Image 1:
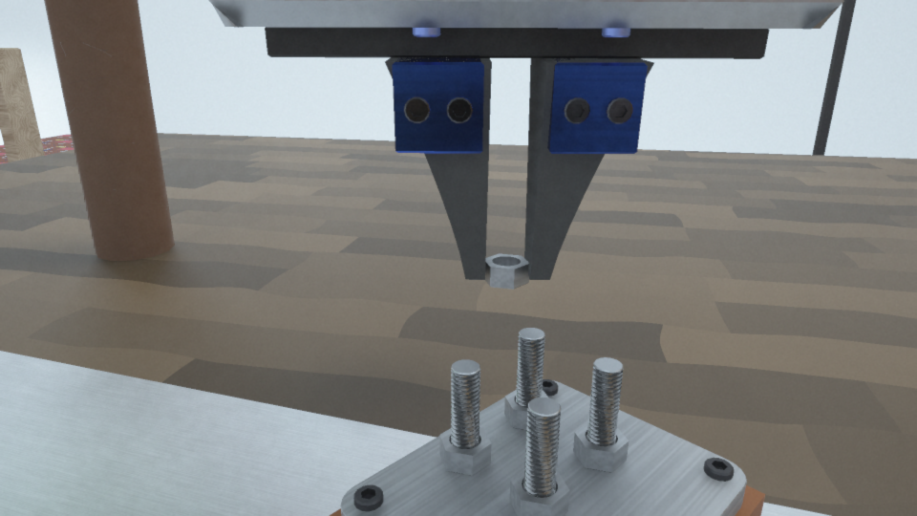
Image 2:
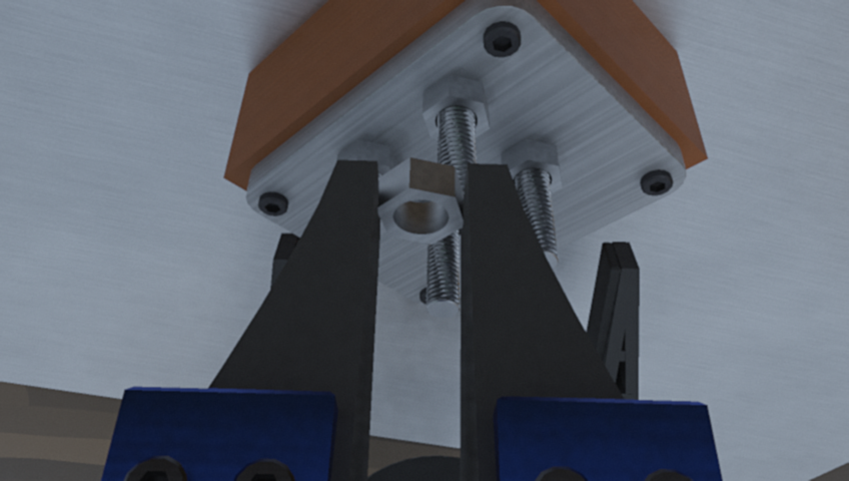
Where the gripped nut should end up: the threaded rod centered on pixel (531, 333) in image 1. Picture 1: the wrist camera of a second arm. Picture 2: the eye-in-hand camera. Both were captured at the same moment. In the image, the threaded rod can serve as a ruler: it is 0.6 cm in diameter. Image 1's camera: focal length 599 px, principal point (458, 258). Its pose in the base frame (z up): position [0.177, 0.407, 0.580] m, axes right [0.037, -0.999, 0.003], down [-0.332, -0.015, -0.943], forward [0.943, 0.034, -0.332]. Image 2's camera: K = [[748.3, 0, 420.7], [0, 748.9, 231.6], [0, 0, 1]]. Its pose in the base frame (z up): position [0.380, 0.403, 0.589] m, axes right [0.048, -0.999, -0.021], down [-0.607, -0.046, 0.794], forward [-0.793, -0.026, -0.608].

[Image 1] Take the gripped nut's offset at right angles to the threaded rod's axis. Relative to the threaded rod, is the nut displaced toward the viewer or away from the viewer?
Away from the viewer
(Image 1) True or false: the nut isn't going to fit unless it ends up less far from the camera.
True
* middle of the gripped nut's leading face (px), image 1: (505, 281)
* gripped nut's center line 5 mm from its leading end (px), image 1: (506, 261)
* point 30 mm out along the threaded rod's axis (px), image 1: (538, 201)
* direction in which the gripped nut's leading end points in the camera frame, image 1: [0.00, 0.94, 0.33]
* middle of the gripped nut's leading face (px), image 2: (421, 185)
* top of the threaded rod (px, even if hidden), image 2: (457, 205)
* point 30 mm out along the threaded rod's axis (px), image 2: (459, 400)
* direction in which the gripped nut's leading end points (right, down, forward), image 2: [0.02, -0.79, 0.61]
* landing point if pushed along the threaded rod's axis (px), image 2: (423, 142)
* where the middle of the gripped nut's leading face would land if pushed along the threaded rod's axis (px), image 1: (504, 309)
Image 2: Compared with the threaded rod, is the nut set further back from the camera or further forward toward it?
Further forward
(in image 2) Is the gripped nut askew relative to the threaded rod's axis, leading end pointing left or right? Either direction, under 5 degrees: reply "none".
none
